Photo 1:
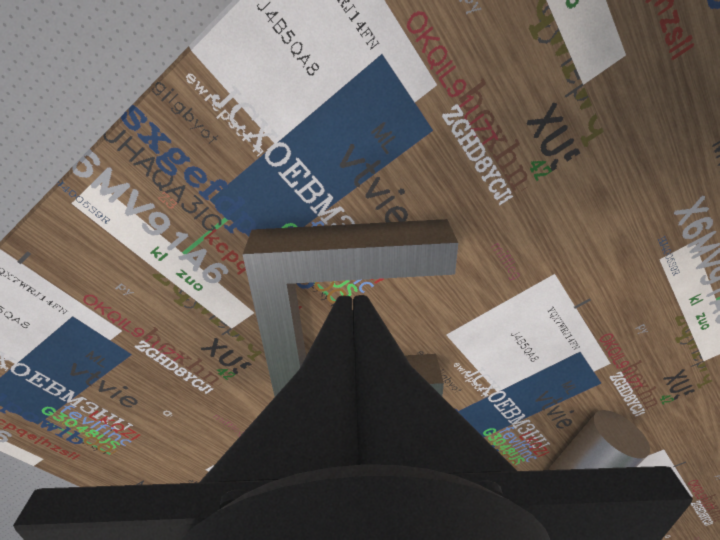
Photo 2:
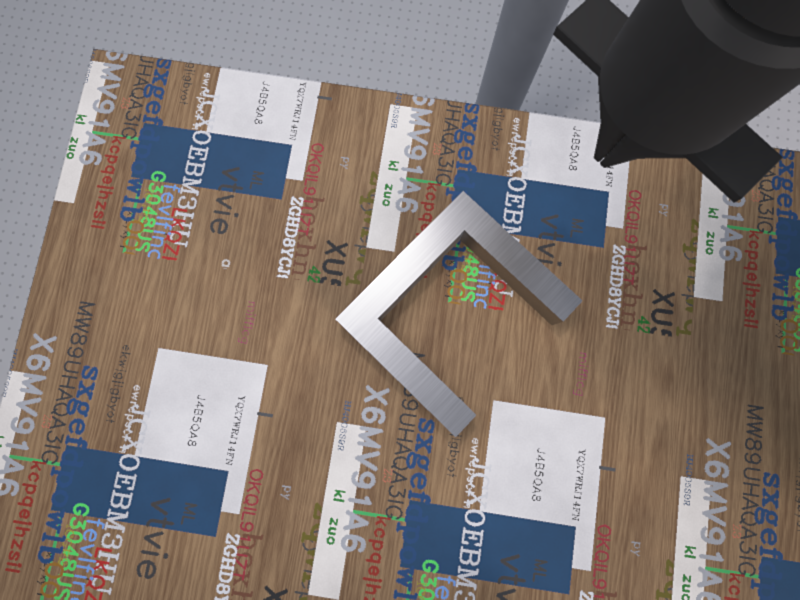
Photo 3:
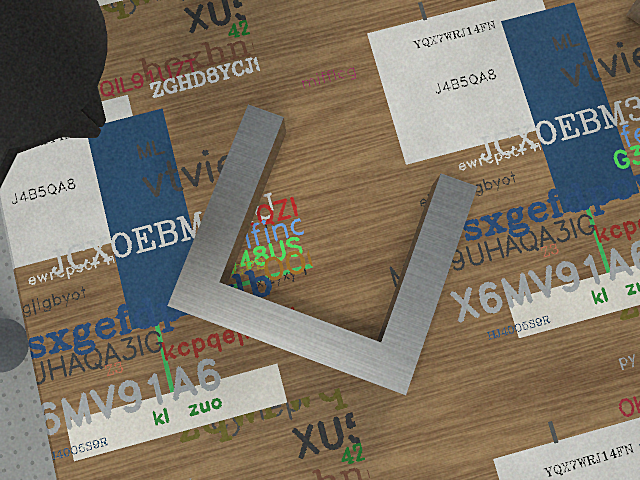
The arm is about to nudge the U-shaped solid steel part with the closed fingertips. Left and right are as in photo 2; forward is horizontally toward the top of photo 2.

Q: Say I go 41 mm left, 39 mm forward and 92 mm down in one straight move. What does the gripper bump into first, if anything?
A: Nothing
